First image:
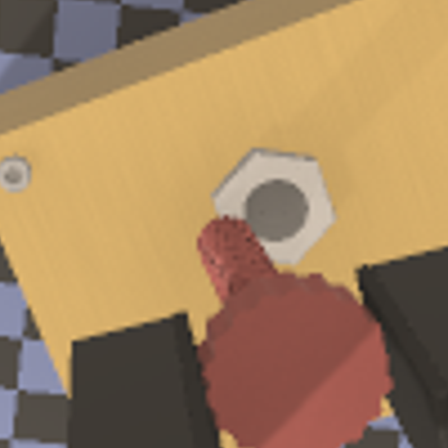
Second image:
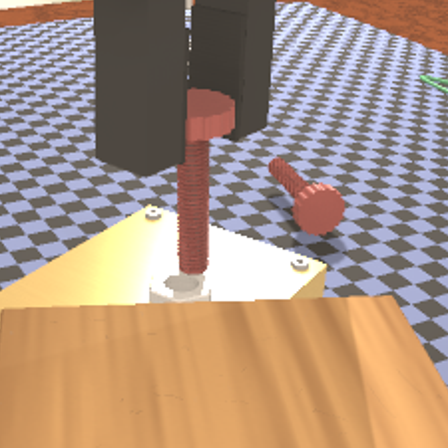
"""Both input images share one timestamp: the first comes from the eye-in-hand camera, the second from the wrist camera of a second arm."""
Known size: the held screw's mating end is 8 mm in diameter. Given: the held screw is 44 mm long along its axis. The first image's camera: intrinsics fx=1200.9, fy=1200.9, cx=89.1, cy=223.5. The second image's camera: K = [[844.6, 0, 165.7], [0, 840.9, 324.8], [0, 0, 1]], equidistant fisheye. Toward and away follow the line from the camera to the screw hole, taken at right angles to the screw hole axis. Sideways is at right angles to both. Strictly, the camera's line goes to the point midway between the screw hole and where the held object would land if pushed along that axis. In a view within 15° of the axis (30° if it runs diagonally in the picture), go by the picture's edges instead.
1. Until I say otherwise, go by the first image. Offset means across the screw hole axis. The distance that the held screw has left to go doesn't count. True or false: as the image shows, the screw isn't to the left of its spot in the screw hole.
False
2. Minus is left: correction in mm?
7.9 mm
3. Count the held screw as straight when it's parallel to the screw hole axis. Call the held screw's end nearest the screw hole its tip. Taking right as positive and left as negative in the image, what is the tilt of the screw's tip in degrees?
-3°
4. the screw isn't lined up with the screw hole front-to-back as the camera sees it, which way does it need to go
forward, toward the camera
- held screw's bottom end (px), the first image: [225, 242]
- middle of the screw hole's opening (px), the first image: [275, 210]
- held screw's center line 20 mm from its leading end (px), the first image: [253, 293]
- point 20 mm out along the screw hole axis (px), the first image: [300, 261]
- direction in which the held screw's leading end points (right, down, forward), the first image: [-0.06, -0.29, 0.95]
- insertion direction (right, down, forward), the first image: [0.00, -0.31, 0.95]
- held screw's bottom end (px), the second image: [193, 267]
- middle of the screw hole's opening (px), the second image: [181, 282]
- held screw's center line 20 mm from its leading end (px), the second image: [193, 197]
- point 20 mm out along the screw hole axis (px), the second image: [183, 209]
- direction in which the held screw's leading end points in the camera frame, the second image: [0.02, 0.81, 0.59]
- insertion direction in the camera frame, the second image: [-0.02, 0.83, 0.55]
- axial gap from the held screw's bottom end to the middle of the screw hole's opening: 0.4 mm
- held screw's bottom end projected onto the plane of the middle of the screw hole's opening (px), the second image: [193, 268]
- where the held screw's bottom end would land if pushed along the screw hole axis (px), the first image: [225, 241]
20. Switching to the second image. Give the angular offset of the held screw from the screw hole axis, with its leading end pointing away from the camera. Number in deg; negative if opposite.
3
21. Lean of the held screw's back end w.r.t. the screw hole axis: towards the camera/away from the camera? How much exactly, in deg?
3 degrees towards
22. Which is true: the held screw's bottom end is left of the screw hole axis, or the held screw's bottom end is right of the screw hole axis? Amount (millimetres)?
2.8 mm right
